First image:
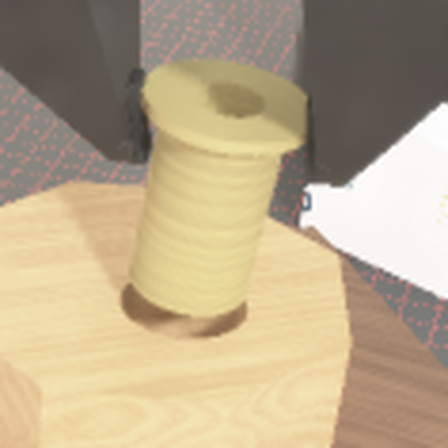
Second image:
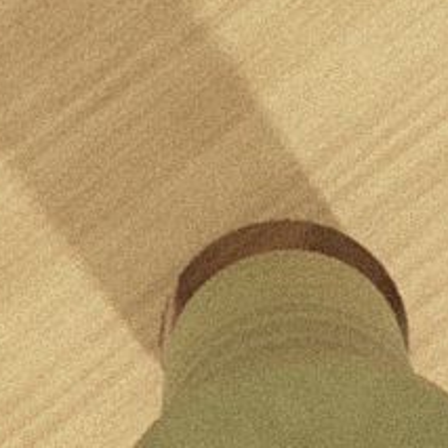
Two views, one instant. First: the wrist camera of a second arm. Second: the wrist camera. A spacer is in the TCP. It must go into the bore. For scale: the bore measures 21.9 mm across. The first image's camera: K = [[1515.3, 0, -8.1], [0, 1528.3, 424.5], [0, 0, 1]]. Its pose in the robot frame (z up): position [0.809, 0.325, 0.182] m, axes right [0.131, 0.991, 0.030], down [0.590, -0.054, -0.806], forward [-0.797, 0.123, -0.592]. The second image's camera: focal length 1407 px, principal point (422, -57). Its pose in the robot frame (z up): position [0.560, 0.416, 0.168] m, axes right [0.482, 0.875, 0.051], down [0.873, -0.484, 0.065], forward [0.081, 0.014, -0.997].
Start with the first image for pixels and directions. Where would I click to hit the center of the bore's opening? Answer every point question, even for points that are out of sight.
(183, 304)
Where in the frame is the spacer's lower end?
(187, 280)
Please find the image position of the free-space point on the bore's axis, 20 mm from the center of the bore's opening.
(196, 198)
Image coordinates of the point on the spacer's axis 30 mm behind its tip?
(224, 120)
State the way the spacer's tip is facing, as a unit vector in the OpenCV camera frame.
[-0.11, 0.77, 0.63]
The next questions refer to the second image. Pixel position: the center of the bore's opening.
(284, 342)
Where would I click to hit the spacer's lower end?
(285, 366)
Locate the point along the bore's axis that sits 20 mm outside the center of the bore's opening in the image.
(272, 436)
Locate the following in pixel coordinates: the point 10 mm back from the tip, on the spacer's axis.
(292, 416)
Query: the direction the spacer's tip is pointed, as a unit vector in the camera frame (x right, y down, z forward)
[-0.15, -0.09, 0.99]
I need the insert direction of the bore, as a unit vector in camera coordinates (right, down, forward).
[-0.05, -0.06, 1.00]
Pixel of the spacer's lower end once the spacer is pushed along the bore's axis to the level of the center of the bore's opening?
(288, 346)
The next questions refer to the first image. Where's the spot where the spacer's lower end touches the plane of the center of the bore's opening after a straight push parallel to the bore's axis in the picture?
(184, 305)
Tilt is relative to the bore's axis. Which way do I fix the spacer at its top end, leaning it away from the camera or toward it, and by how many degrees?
Away from the camera, 3°
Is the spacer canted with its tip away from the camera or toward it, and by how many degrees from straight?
Tip away from the camera, 3°
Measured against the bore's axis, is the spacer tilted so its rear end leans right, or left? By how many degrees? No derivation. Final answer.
right, 5°
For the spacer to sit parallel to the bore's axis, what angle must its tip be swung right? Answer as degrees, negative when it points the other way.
5
